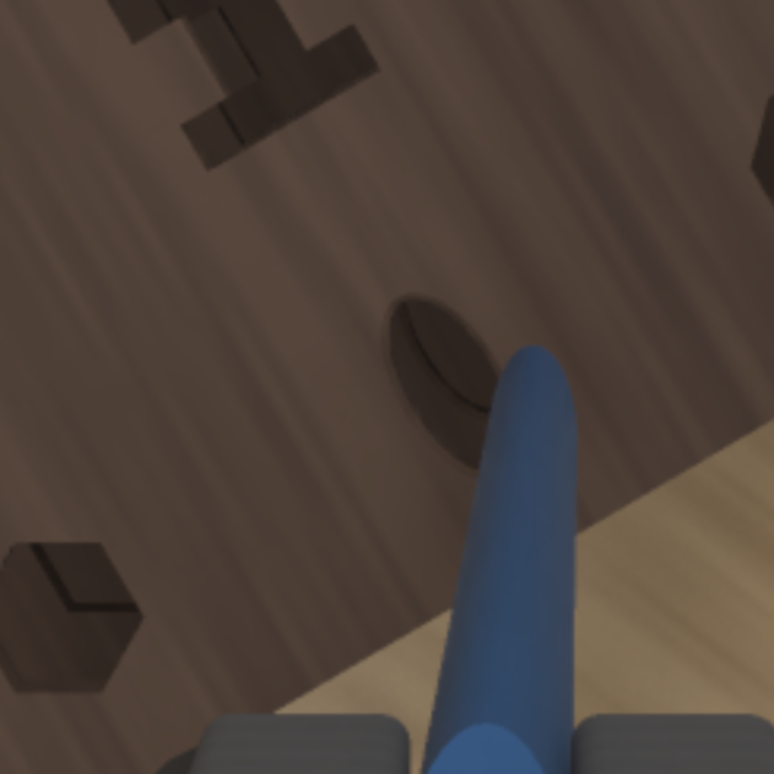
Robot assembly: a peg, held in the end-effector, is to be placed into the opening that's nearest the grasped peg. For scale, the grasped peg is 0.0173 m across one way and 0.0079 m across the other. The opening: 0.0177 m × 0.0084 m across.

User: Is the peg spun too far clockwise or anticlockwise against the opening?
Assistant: clockwise

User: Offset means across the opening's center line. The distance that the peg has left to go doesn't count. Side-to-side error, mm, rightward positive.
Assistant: 8 mm

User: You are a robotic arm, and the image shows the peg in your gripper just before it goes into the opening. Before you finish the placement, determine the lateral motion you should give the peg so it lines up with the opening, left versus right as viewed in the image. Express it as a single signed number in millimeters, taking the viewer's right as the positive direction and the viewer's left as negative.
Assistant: -8 mm

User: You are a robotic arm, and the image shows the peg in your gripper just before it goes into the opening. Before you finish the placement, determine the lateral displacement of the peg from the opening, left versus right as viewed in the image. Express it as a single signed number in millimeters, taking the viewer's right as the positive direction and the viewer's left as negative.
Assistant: +8 mm

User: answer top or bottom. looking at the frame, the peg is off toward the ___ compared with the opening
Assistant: bottom

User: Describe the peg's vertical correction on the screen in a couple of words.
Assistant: Move it up

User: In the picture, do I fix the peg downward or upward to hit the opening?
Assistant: Fix it upward in the picture.
